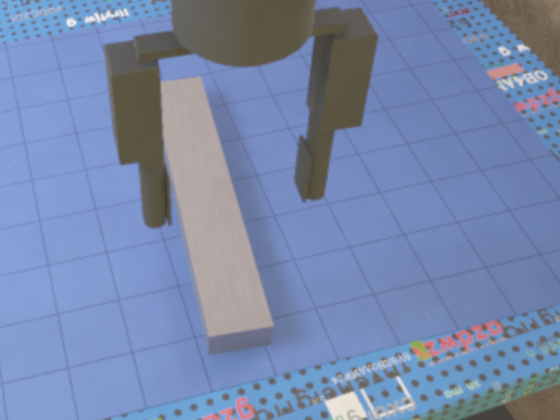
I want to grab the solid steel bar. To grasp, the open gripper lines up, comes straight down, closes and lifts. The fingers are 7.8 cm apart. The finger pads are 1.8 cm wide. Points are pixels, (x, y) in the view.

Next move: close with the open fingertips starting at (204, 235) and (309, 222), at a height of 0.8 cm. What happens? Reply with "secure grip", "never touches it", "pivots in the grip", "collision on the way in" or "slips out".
collision on the way in
